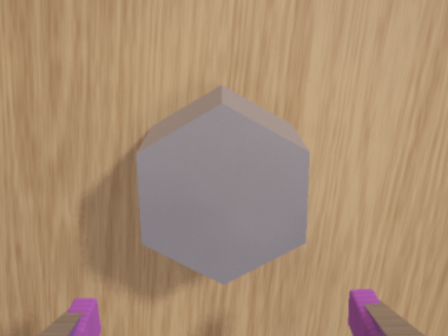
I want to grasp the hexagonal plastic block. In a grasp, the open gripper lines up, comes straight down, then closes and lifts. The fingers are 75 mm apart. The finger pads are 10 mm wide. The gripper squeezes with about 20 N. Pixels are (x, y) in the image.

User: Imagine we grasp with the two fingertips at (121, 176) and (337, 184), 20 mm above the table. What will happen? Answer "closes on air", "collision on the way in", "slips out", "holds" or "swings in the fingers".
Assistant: holds
